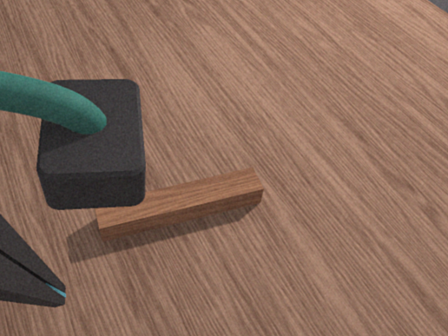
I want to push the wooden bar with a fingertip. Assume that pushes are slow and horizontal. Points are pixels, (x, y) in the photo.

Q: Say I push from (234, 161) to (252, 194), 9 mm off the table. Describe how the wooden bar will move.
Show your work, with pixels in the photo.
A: In the photo, it goes mostly down.
The center of mass is at (180, 203).
The push's line passes right of the center of mass.
Pushing down, right of the center of mass, turns it clockwise.
Answer: It slides, and turns clockwise by about 20° (seen from above).
